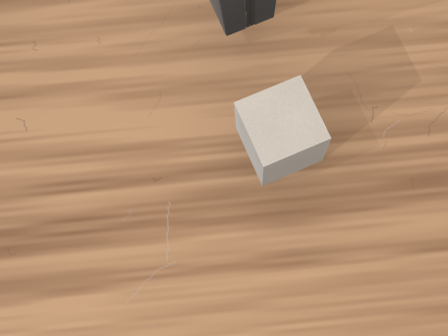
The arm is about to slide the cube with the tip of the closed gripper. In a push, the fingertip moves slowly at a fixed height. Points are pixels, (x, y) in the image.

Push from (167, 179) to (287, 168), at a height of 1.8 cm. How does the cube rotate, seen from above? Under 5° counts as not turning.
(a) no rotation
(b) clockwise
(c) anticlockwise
c
